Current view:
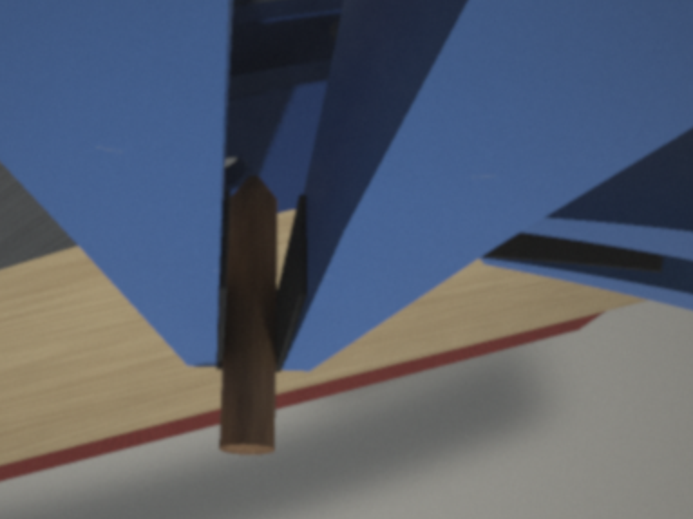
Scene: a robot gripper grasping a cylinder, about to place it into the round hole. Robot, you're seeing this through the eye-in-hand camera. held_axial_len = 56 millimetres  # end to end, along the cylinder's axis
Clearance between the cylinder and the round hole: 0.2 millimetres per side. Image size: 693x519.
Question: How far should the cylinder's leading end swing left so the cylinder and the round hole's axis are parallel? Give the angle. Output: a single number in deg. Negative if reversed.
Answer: 19
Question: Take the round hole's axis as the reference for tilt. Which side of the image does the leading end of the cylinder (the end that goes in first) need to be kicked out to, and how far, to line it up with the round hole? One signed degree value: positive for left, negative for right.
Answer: 19°
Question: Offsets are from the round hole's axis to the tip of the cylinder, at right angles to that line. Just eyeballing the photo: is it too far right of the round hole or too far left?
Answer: It's too far right.
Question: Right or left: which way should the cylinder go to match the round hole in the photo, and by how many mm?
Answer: Left, 5.3 mm
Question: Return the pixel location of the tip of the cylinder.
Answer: (254, 178)
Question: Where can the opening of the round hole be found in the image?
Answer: (225, 175)
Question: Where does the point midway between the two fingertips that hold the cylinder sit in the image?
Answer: (249, 331)
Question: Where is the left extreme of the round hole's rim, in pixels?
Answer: (202, 184)
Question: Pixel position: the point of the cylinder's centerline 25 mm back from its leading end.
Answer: (251, 288)
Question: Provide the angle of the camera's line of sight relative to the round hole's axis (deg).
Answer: 56°
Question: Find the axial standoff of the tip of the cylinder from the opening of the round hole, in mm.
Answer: 2.9 mm
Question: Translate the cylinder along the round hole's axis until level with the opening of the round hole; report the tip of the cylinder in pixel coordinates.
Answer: (249, 167)
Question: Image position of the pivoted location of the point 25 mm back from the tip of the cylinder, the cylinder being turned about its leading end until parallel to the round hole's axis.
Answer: (294, 282)
